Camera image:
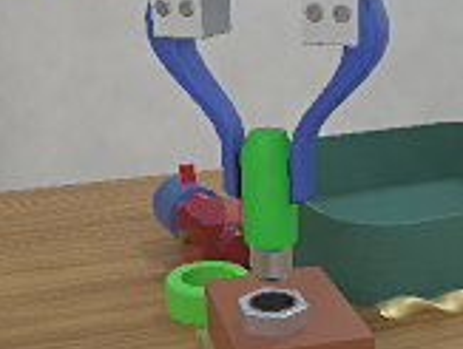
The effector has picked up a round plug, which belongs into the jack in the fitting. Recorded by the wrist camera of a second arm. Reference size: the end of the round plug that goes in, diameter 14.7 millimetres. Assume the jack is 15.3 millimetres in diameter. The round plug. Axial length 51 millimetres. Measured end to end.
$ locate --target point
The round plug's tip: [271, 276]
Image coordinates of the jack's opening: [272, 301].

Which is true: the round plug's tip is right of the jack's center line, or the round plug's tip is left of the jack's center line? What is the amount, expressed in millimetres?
0.0 mm

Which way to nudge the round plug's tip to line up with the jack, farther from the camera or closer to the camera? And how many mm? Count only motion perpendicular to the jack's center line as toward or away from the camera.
Hard to tell from this view: somewhere between 6.0 mm closer and 5.0 mm farther. A closer look or another angle would help.

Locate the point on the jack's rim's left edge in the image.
[251, 302]

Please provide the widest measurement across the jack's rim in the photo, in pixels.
42

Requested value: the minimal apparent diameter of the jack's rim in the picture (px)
18

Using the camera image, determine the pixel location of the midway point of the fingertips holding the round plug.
[268, 197]

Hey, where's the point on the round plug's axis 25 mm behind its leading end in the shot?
[269, 208]

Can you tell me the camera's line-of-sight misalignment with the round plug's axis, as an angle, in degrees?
67.1

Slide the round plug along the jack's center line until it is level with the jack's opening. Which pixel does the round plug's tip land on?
[272, 301]

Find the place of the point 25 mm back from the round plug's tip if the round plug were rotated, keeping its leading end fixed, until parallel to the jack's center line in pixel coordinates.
[269, 208]
